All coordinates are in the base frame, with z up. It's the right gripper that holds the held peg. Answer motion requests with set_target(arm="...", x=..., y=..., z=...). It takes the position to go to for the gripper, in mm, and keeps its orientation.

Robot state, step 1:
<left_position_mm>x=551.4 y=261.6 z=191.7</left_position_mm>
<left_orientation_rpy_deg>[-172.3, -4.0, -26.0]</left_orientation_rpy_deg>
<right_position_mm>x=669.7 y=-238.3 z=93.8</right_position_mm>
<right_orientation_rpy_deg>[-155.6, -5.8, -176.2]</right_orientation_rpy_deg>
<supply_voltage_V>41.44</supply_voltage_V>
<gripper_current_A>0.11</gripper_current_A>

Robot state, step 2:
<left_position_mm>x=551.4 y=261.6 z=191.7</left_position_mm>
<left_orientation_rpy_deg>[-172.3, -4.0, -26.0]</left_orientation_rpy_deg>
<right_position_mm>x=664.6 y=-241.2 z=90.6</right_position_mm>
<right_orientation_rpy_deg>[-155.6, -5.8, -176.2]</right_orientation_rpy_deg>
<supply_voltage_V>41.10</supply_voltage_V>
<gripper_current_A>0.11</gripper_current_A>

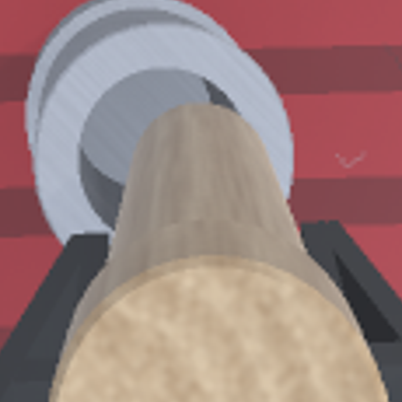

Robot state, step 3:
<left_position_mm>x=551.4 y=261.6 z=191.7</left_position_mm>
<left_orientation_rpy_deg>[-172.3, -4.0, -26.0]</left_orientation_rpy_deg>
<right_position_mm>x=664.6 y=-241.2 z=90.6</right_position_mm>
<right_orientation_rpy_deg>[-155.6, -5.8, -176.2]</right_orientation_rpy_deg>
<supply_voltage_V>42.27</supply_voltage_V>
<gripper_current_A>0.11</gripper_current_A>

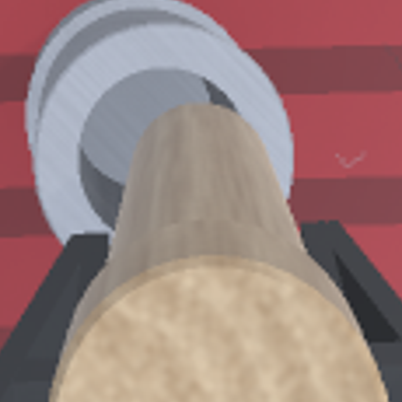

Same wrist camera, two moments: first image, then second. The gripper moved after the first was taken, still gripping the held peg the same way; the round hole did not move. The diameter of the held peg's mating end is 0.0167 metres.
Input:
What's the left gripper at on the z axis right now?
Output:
191.7
